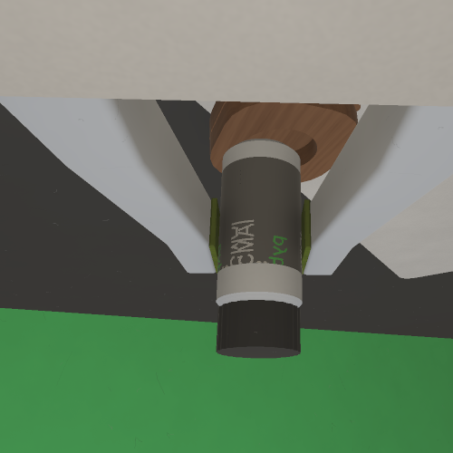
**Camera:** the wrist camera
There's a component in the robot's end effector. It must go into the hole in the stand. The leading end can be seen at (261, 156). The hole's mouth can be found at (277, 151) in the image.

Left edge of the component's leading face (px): (229, 157)
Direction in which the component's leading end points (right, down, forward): [0.01, -0.95, 0.31]
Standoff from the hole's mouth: 8.8 mm
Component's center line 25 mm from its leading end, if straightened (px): (265, 231)
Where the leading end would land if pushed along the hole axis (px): (260, 132)

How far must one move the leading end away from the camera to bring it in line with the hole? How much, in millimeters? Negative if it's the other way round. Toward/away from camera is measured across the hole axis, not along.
12.2

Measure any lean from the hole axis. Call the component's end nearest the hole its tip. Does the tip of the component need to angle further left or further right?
Further left

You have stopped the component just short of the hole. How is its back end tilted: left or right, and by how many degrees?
Left, 3°

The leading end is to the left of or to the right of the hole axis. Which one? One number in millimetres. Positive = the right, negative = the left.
-5.4
